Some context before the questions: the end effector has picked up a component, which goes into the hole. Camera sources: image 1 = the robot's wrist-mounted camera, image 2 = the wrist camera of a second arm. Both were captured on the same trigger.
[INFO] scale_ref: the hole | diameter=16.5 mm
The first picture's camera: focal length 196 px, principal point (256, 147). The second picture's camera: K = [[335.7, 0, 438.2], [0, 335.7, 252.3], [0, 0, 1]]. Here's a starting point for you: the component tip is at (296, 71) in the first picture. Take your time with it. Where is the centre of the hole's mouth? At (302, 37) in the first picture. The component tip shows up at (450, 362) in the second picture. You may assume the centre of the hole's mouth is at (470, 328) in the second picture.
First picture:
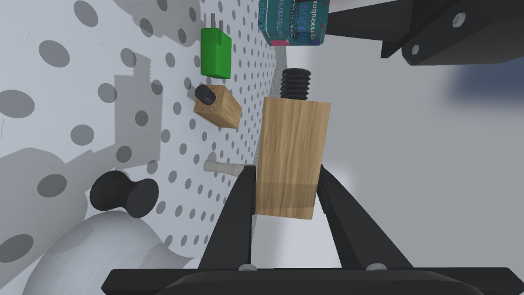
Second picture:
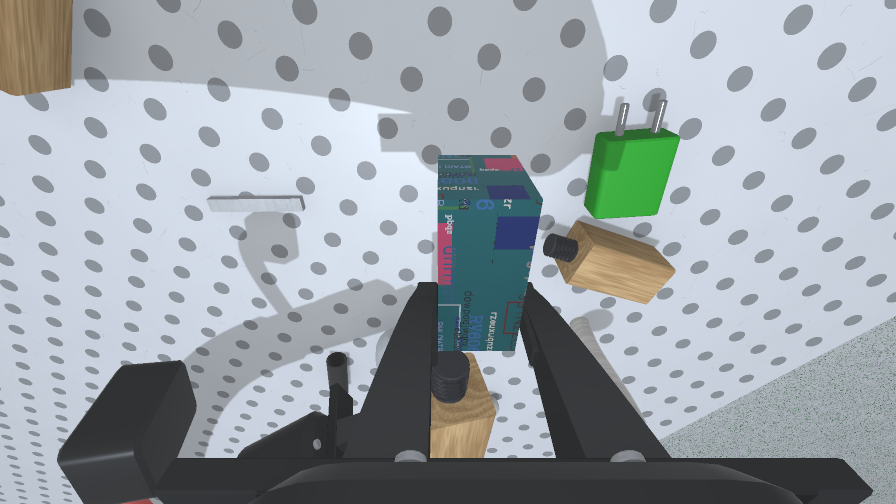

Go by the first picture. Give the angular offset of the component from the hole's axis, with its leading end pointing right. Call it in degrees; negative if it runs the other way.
+1.1

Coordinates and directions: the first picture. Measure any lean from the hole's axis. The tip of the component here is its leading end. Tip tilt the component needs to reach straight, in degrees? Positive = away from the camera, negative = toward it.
-1.8°

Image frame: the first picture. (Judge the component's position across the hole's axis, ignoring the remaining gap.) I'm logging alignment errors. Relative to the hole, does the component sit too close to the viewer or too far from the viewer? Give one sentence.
It sits too close to the viewer.
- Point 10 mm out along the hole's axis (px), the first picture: (300, 56)
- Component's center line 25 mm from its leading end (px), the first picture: (291, 118)
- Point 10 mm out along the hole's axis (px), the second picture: (469, 347)
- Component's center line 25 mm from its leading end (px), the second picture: (447, 398)
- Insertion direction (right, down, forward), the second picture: [0.00, -0.83, -0.55]
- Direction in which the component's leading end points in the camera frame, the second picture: [0.03, -0.82, -0.57]
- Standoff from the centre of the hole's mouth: 19.9 mm
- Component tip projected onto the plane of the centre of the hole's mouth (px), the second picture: (451, 327)
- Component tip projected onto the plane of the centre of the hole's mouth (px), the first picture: (300, 32)
